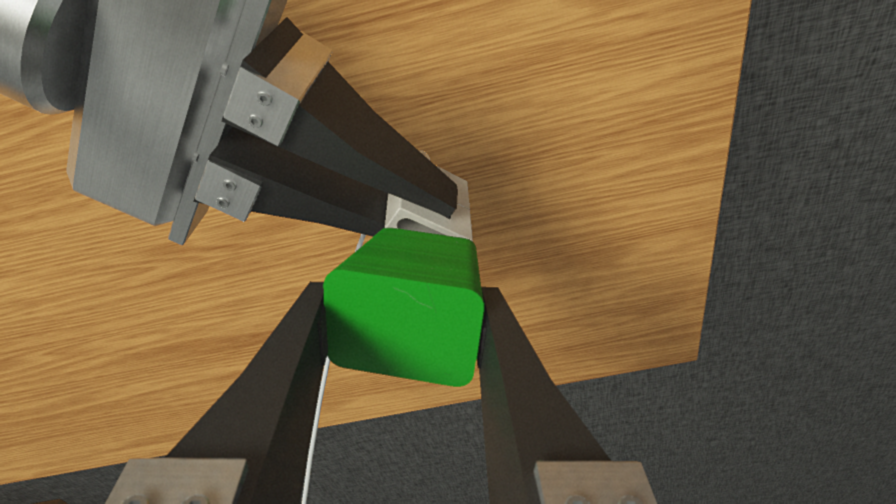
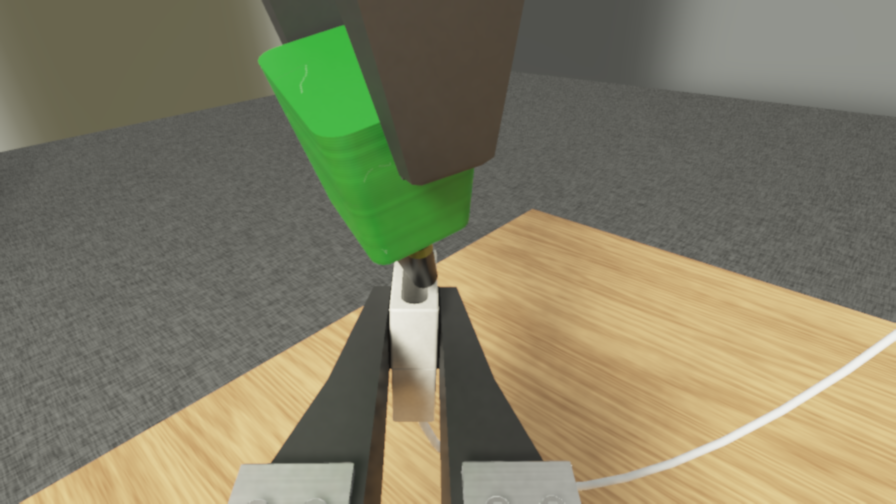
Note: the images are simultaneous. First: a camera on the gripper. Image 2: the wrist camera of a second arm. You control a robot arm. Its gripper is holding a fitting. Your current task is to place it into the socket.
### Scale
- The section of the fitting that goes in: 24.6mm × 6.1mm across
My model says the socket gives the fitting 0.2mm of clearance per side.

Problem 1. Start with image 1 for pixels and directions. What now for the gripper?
Swing the fitting's rear end 10° right and 16° to the far side, pivoting on its leading end. Twist it 28° clockwise, as seen from its rear end. Move the fitting 1.5 mm left and 1.2 mm to the far side. Then guide it straight in.

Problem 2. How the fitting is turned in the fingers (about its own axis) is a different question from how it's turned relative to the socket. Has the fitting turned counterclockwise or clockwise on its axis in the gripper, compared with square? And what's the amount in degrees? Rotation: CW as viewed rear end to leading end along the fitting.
1° clockwise
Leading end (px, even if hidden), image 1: (434, 243)
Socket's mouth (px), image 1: (429, 235)
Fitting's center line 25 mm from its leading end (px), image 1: (420, 279)
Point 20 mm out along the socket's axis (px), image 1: (429, 277)
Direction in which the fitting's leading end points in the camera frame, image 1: [0.14, -0.45, 0.88]
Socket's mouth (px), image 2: (415, 276)
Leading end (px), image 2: (408, 257)
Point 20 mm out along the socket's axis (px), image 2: (415, 204)
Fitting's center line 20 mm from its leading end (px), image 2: (393, 196)
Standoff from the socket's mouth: 5.0 mm
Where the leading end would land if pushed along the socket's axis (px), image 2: (408, 274)
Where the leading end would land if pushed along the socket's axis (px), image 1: (433, 233)
